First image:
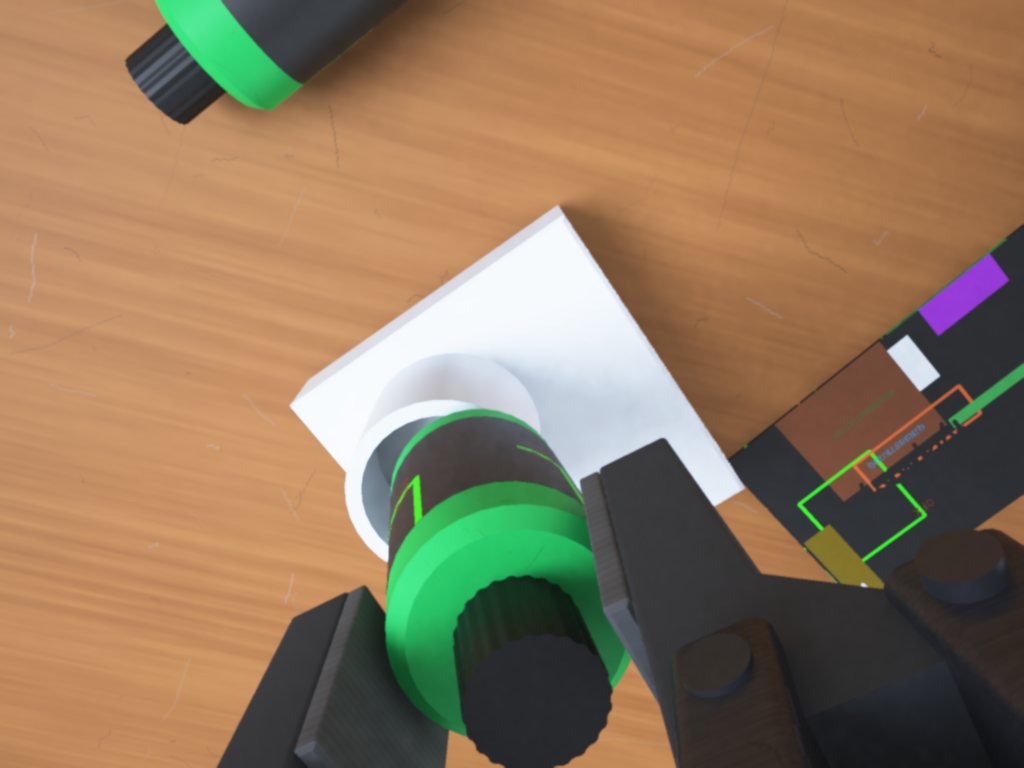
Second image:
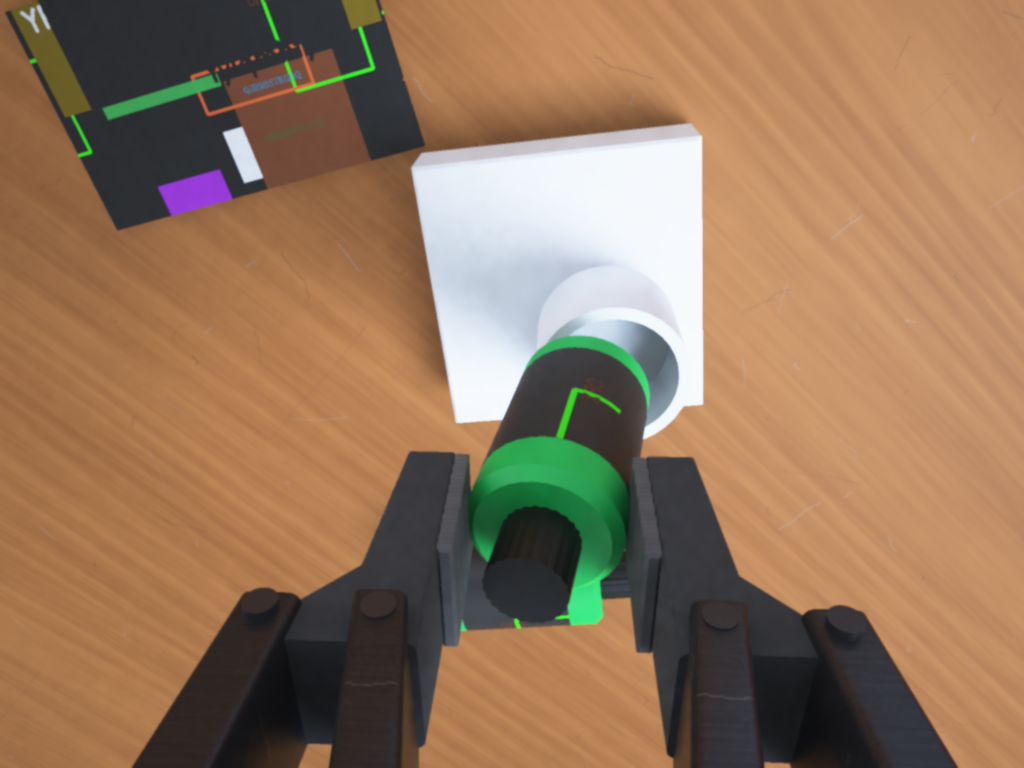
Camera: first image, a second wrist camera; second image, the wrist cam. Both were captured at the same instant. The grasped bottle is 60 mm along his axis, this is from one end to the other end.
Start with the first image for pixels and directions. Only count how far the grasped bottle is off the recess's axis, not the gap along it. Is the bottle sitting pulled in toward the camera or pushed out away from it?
Pulled in toward the camera, 3.7 mm.

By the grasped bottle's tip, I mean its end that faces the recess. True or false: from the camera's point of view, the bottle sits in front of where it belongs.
True

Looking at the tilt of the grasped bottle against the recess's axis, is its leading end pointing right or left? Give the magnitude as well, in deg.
left, 6 deg

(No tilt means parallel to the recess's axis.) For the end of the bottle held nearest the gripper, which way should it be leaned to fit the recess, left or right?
left

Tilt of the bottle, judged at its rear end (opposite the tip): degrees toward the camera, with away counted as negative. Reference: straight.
9°

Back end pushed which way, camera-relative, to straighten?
Away from the camera.

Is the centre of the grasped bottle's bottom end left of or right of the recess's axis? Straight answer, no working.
right

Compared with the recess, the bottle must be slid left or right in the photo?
Left

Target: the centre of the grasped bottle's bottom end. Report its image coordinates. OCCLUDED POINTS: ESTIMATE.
[475, 487]

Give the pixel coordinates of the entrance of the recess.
[446, 494]

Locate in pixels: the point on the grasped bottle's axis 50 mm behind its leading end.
[521, 646]

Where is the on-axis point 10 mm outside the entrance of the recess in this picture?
[441, 523]

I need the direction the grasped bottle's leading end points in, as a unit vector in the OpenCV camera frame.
[-0.14, -0.19, 0.97]

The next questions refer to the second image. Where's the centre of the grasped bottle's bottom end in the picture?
[585, 387]

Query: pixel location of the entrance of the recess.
[612, 379]

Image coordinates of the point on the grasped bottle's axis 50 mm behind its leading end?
[538, 546]

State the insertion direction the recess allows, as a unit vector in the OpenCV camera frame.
[0.05, -0.47, 0.88]

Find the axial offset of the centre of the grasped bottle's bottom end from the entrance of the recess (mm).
3.6 mm

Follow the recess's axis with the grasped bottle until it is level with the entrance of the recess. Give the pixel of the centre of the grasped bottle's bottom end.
[585, 379]

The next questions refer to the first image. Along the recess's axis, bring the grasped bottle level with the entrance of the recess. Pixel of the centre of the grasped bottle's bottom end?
[476, 478]
